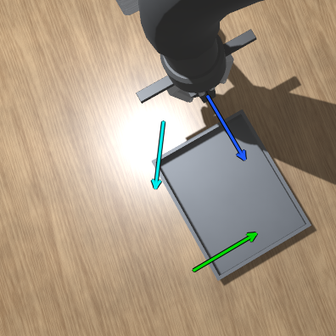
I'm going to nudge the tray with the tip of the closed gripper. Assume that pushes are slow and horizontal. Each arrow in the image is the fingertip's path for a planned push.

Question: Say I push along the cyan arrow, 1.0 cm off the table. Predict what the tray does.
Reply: It slides, and turns counterclockwise by about 20° (seen from above).
